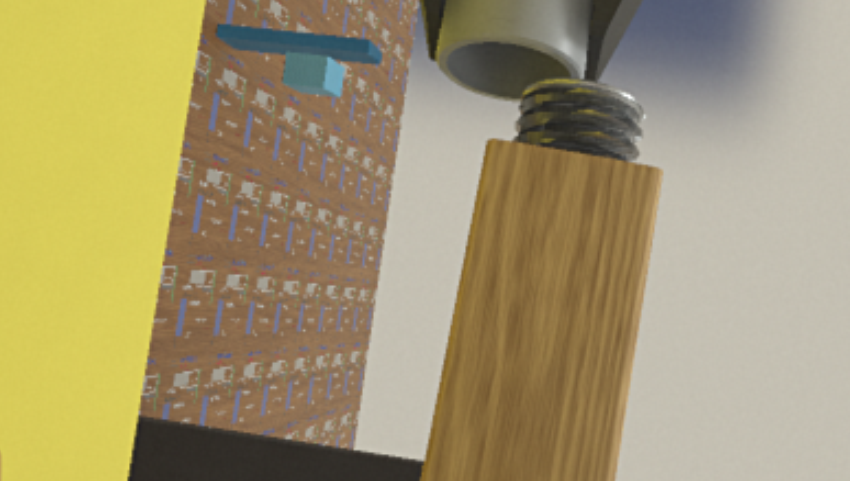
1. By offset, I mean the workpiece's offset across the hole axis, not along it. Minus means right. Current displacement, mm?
-10.0 mm

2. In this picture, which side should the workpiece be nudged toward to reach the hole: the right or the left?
It should be nudged toward the left.

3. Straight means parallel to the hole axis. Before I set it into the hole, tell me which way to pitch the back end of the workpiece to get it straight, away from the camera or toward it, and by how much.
Toward the camera by 2.4°

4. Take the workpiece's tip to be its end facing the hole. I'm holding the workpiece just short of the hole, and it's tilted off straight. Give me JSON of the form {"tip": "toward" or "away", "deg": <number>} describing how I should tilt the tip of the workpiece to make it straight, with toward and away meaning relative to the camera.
{"tip": "away", "deg": 2.4}

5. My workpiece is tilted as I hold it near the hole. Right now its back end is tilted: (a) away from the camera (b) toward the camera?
a

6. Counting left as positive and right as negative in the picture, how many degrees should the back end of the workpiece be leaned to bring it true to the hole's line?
-1.6°

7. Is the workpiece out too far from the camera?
No
